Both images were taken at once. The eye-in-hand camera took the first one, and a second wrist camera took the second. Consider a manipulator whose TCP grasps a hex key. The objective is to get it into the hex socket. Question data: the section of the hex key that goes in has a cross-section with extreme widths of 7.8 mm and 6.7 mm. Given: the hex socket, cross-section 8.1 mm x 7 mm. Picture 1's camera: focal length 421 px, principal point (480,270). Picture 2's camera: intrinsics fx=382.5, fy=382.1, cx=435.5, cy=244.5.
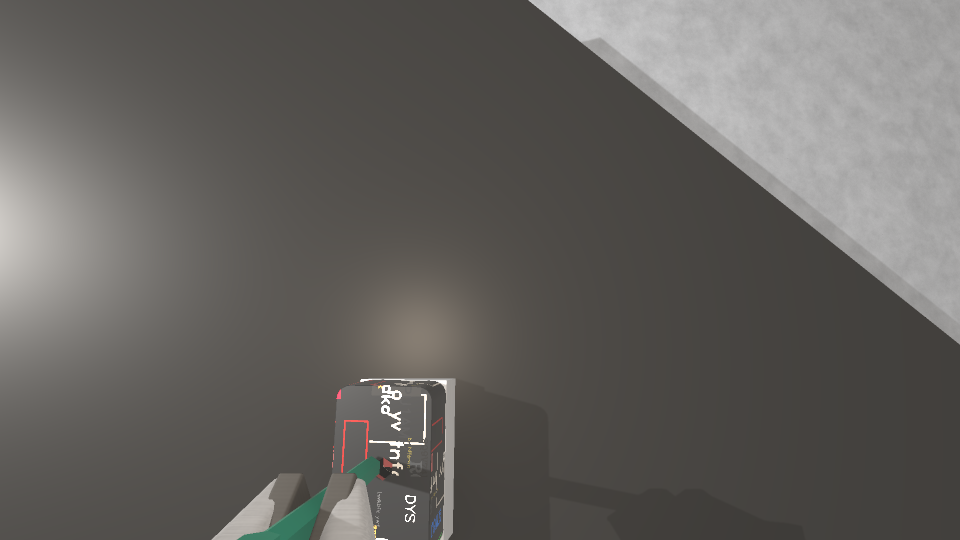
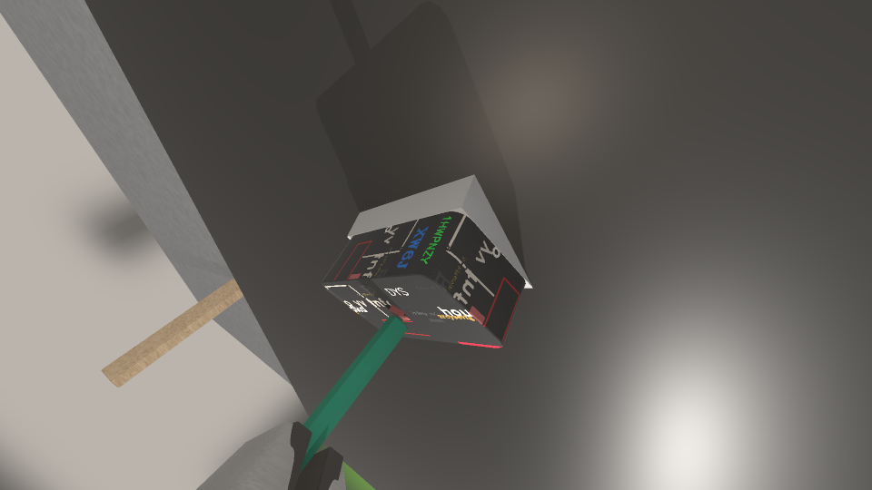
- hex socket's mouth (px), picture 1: (383,469)
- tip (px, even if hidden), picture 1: (371,467)
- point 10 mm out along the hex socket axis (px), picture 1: (372,477)
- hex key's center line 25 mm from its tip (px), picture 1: (351,483)
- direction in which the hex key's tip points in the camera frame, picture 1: [0.00, 0.25, 0.97]
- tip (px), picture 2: (399,321)
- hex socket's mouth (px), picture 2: (395,310)
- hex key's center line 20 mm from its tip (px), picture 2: (361,370)
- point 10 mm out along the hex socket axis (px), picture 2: (381,336)
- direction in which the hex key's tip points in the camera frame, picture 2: [0.55, -0.68, 0.48]
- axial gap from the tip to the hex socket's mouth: 1.9 mm
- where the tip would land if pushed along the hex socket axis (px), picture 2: (402,317)
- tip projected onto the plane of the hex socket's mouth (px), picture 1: (373,465)

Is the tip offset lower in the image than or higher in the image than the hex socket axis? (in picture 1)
higher

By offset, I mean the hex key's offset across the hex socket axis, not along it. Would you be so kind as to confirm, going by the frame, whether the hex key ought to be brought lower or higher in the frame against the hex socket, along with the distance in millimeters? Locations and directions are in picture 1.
Lower, 1.1 mm

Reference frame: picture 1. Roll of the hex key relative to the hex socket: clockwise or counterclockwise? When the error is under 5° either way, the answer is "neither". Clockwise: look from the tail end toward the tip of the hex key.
neither

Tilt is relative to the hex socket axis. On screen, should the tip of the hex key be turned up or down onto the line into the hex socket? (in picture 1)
up

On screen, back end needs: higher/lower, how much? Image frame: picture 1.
Lower, 5°

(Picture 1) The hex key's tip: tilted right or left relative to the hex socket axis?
left

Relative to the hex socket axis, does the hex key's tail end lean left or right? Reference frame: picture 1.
right
